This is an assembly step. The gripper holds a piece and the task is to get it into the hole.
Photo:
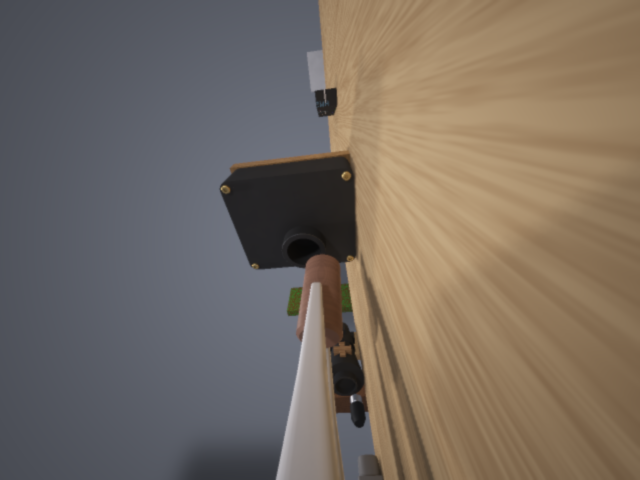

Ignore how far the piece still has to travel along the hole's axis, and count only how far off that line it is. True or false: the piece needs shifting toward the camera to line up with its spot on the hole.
True
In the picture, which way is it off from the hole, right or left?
right
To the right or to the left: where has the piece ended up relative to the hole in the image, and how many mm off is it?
To the right, 16.2 mm
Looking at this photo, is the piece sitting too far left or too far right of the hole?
It's sitting too far right.
